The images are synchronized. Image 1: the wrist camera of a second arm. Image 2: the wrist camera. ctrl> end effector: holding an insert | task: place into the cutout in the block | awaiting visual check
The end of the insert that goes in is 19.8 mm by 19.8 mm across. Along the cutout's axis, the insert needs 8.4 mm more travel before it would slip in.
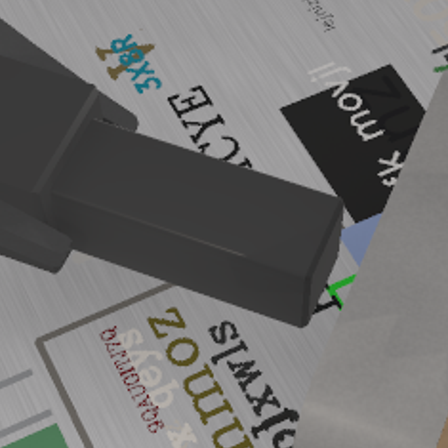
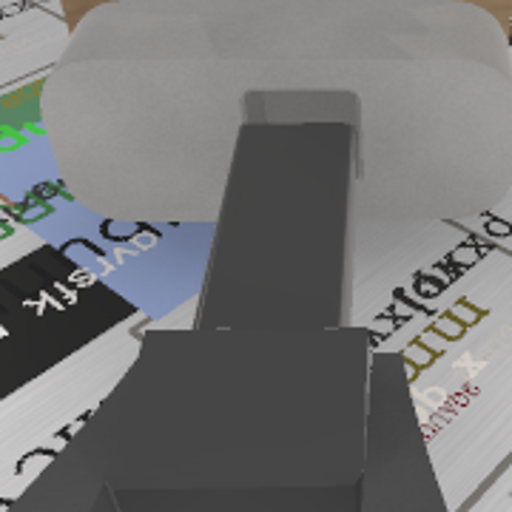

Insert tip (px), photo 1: (325, 266)
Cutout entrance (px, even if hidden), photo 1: (366, 280)
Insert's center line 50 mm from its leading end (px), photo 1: (92, 188)
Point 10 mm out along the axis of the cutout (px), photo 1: (318, 263)
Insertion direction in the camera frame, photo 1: [0.93, 0.34, -0.18]
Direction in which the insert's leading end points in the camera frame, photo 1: [0.93, 0.34, -0.18]
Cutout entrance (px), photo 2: (303, 140)
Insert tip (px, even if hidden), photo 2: (300, 166)
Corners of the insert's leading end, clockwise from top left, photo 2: (244, 125), (347, 124), (352, 204), (256, 205)
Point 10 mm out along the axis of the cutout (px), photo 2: (299, 171)
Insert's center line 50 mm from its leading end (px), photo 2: (271, 377)
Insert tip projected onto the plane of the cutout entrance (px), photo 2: (303, 140)
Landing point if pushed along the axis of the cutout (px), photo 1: (366, 280)
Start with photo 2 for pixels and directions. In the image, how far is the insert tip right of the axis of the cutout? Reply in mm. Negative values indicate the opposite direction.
0.0
